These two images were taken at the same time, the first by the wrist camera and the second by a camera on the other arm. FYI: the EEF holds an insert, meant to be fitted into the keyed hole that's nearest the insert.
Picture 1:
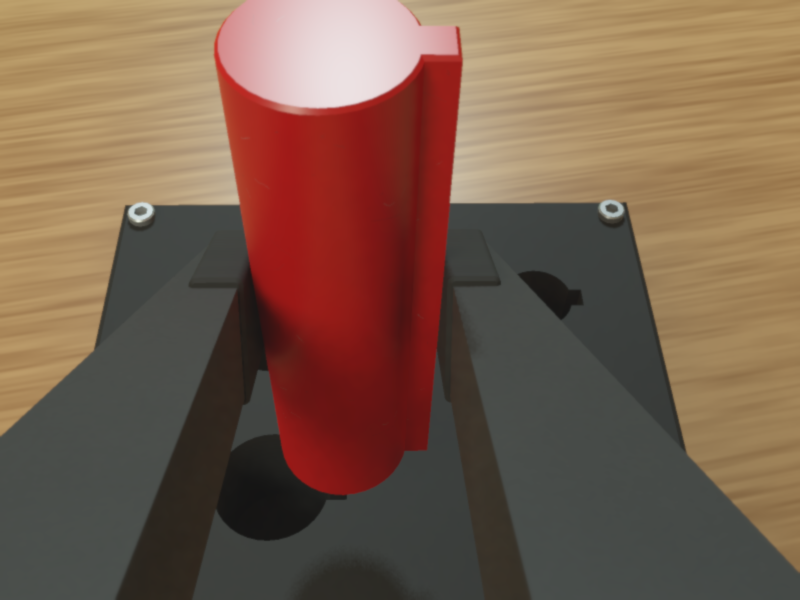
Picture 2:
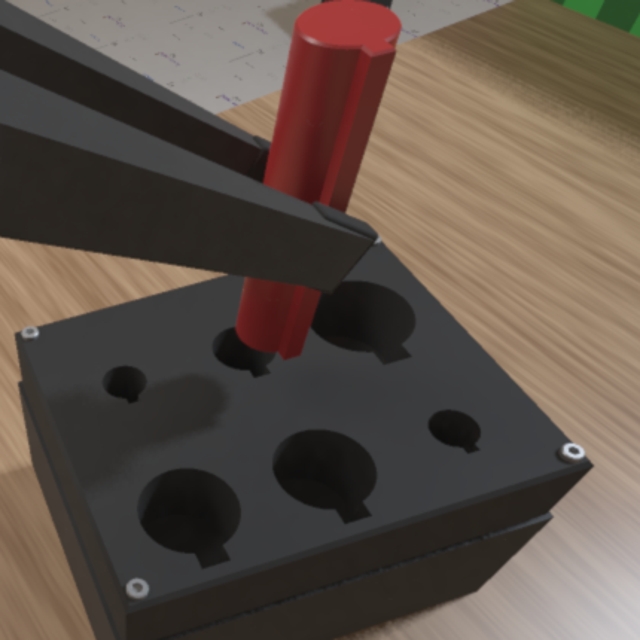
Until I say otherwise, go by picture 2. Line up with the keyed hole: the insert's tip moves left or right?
Left
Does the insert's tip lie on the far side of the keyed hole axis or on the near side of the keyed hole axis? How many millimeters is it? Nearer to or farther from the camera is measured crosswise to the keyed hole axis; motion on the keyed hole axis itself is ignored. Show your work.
Picture 2: leading end at (270, 329), keyed hole at (244, 347)
Picture 1: leading end at (344, 438), keyed hole at (271, 485)
Let g be the gap along the axis, d the offset away from picture 2's camera, and s the offset to the right in picture 2
s ≈ 7.4 mm
In picture 2 it looks 7.0 mm out along the axis: 0.74 g + 0.68 d - 0.01 s = 7.0
In picture 1 it looks 14.6 mm across the axis (right is positive): -0.66 d + 0.75 s = 14.6
Solving: g = 22.2 mm, d = -13.7 mm
Answer: 13.7 mm to the near side
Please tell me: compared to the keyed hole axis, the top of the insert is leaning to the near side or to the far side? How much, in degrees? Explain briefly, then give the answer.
If it were straight, the insert would be seen about 49° from end-on
It's seen about 49° from end-on
Its top leans 49 - 49 = 0°
Answer: 0°
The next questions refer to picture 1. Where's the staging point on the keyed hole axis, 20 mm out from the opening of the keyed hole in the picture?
(261, 437)
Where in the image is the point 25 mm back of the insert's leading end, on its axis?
(339, 362)
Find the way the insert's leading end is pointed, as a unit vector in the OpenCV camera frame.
[-0.02, 0.61, 0.80]
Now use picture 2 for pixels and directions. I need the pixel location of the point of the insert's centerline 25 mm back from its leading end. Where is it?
(286, 264)
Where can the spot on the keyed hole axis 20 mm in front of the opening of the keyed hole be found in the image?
(253, 304)
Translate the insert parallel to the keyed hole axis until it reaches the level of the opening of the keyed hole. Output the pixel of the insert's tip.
(258, 377)
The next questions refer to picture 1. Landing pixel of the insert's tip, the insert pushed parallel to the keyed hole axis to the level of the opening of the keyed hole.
(347, 491)
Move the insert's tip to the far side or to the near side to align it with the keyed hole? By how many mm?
4.1 mm to the far side
